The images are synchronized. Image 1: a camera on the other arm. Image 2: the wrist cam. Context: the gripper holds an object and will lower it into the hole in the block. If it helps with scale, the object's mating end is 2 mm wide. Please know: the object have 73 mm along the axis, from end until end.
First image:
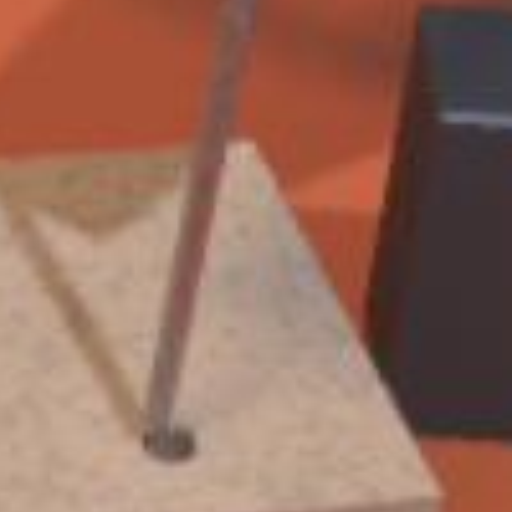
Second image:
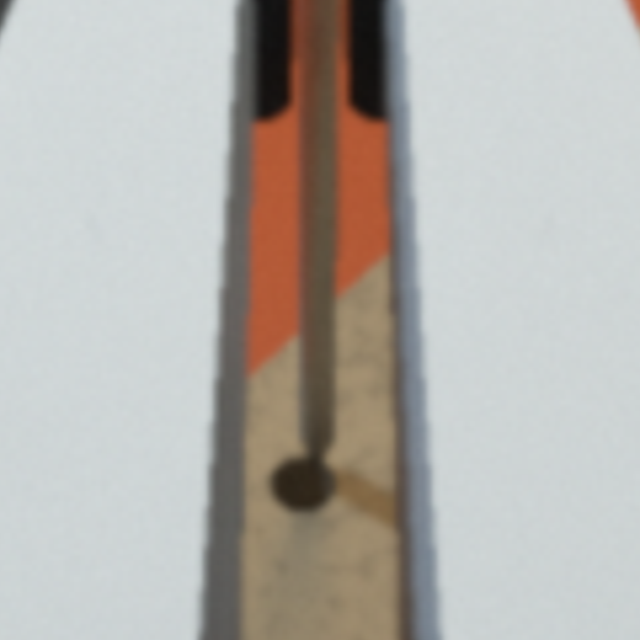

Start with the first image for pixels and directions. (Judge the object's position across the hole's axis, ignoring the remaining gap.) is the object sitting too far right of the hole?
no

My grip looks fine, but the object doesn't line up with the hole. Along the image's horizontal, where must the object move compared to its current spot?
To the right of it.

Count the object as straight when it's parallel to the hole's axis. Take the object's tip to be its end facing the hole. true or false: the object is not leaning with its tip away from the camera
true

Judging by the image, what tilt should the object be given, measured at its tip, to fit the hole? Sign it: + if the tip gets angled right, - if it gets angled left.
4°

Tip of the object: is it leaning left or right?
Left.

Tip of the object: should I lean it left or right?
Right.
